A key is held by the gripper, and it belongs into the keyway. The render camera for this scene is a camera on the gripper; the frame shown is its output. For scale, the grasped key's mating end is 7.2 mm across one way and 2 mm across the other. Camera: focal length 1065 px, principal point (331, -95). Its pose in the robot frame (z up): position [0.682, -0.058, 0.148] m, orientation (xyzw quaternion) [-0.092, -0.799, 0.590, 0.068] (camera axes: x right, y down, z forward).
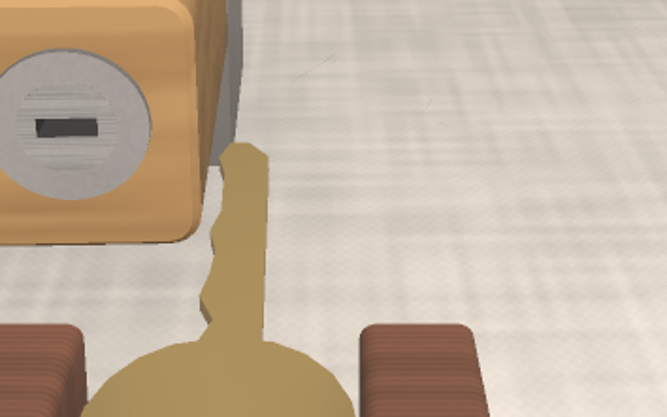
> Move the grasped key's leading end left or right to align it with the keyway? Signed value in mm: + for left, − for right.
+21.7

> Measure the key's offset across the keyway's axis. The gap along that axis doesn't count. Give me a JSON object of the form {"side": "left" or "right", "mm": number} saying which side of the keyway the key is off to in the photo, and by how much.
{"side": "right", "mm": 21.7}

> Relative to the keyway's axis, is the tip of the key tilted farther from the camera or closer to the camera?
closer

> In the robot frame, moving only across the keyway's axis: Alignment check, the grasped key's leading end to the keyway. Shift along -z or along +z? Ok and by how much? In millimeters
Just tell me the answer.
0.7 mm -z

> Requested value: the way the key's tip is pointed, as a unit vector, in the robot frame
[-0.19, -0.98, 0.10]

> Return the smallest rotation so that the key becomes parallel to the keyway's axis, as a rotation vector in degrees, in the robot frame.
[5, -1, 0]

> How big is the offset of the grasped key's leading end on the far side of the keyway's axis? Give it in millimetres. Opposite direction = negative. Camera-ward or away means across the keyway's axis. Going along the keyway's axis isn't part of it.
-6.9

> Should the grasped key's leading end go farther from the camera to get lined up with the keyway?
yes

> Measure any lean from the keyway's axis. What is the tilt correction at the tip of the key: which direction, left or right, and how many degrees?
Right, 2°

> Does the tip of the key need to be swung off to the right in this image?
Yes.

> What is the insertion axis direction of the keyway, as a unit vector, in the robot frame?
[-0.20, -0.98, 0.00]
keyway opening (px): (66, 127)
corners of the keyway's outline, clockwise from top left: (35, 118), (97, 117), (98, 136), (36, 137)
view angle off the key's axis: 36°
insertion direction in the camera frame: [-0.03, -0.29, 0.96]
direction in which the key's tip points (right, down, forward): [-0.03, -0.38, 0.92]
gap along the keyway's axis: 7.3 mm
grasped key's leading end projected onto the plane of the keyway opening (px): (243, 120)
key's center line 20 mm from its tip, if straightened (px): (230, 246)
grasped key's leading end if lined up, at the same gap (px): (54, 157)
